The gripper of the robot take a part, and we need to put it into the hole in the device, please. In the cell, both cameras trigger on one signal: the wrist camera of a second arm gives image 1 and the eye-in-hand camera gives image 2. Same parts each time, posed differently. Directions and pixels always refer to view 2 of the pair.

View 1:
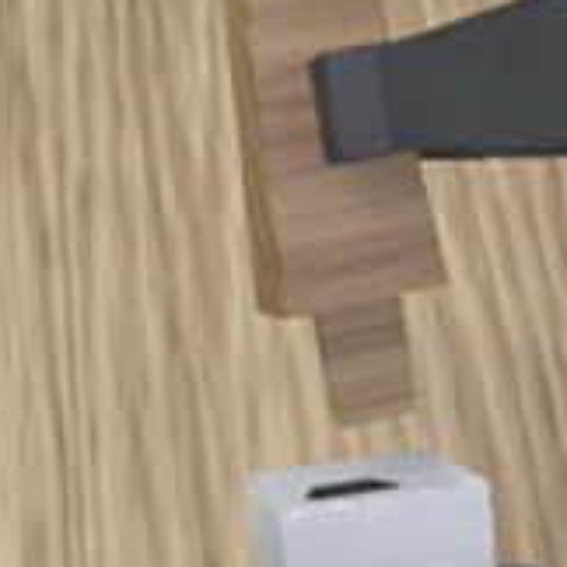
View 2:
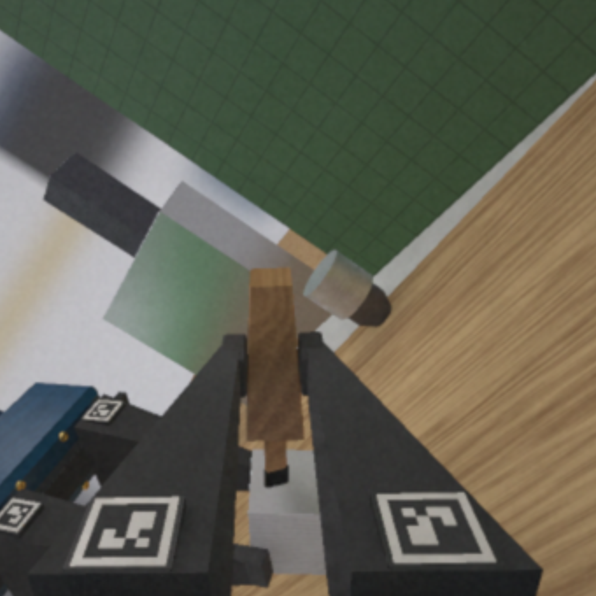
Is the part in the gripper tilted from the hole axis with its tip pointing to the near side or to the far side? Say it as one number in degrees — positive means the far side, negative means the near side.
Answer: -5

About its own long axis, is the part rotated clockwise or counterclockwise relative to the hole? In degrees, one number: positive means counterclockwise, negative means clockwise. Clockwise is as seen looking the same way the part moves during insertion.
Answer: 2

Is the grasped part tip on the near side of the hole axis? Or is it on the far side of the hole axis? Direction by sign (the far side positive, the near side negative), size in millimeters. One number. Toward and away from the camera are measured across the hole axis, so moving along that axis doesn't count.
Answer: -4.8
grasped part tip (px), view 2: (275, 460)
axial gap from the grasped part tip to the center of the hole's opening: 11.2 mm

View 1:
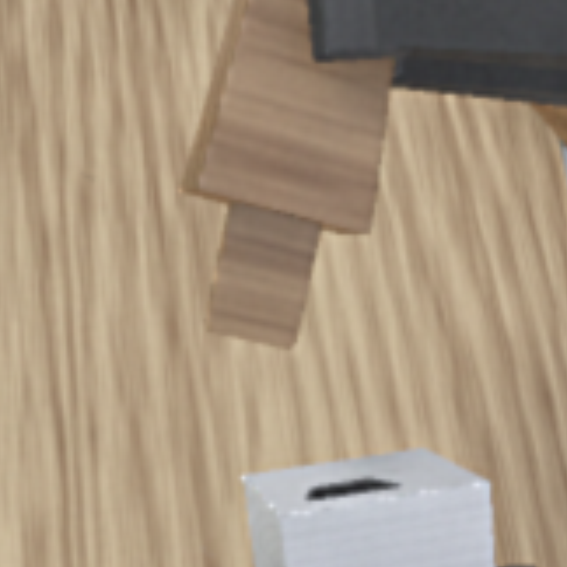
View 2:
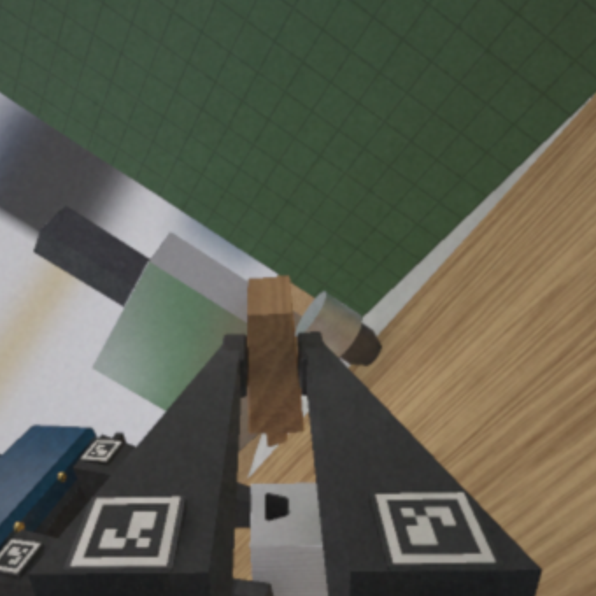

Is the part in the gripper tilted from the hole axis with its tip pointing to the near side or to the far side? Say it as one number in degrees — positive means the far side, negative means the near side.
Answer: 19

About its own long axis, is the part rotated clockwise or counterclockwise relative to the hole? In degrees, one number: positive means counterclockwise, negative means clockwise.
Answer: 0

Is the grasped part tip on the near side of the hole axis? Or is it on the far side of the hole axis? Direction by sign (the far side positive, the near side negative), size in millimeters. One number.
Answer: 13.8
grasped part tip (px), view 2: (277, 433)
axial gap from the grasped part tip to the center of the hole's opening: 26.0 mm

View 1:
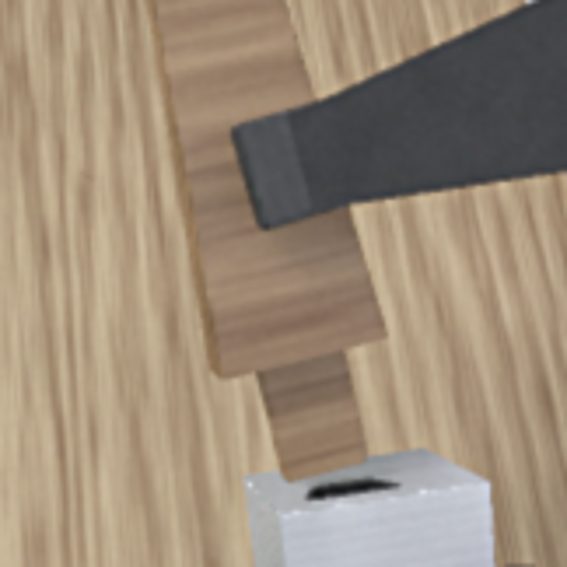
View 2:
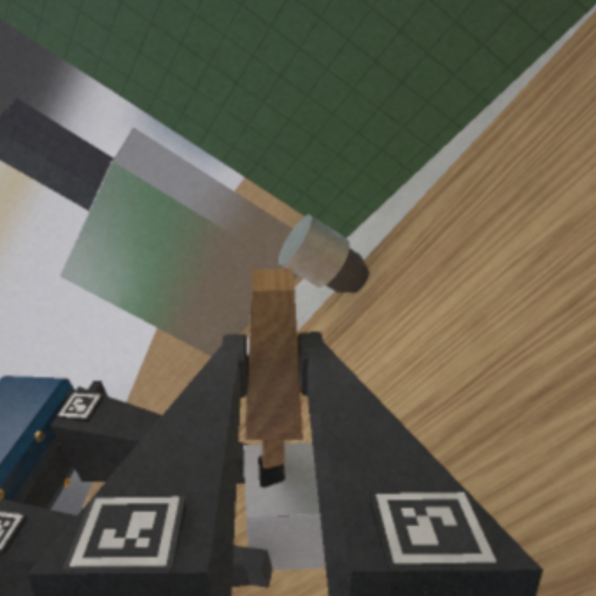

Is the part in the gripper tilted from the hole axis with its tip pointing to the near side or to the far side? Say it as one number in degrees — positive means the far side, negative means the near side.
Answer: -7

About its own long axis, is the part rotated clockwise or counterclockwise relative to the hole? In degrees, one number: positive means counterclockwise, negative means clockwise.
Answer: -3

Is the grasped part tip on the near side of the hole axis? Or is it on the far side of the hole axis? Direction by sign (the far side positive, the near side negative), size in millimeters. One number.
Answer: 3.8
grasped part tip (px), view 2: (273, 456)
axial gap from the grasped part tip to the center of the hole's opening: 3.7 mm

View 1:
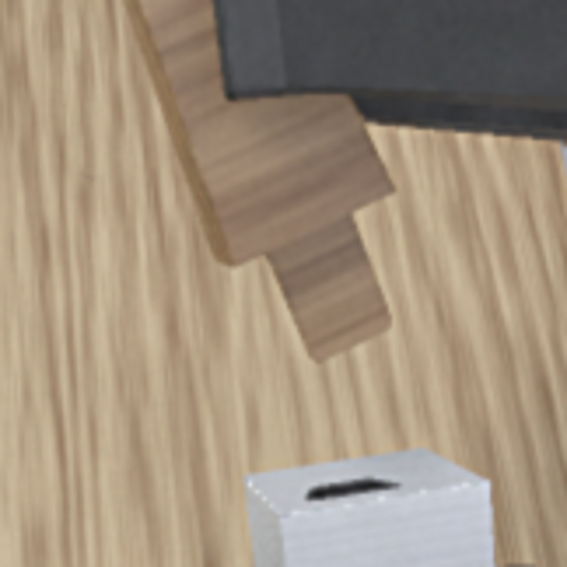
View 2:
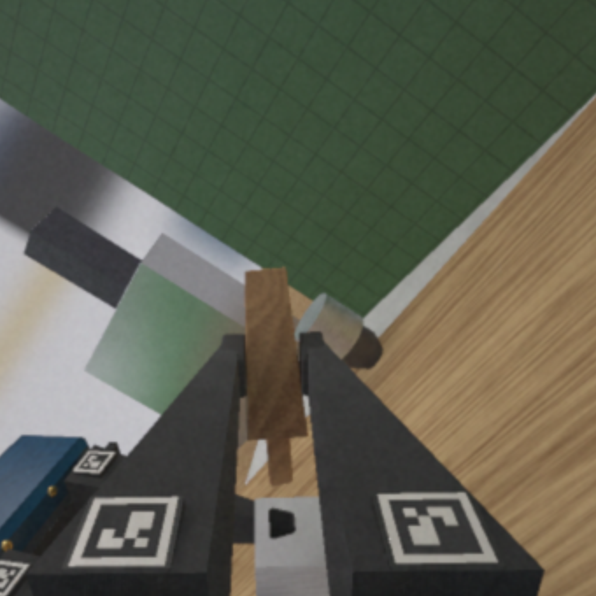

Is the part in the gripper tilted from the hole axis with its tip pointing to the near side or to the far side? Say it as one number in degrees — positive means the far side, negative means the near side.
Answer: -18

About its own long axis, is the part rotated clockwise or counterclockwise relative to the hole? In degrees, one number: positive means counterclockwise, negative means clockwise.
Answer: -1

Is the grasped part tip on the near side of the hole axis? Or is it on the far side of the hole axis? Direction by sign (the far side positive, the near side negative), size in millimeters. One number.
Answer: -2.4
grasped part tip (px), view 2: (281, 478)
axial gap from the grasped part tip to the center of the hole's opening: 23.4 mm

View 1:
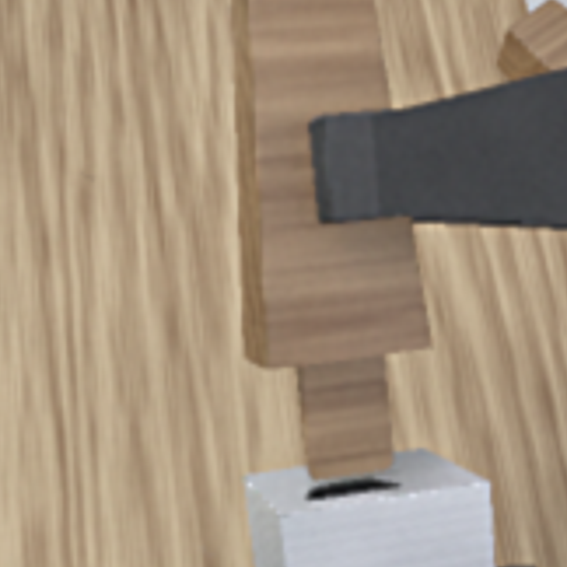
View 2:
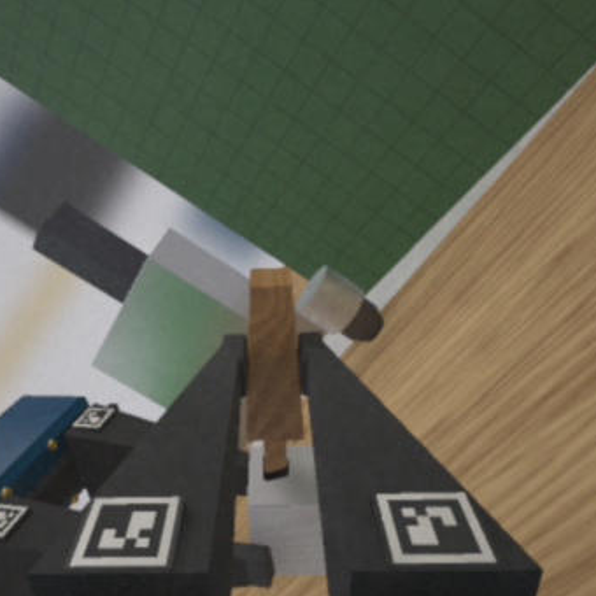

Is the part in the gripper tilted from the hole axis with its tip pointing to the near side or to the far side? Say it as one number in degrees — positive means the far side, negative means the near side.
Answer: 0

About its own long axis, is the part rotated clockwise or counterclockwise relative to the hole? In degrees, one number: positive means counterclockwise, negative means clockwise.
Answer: 0

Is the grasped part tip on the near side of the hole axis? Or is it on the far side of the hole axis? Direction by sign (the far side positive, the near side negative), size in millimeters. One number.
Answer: 0.0
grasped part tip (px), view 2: (275, 460)
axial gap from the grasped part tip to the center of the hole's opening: 3.0 mm
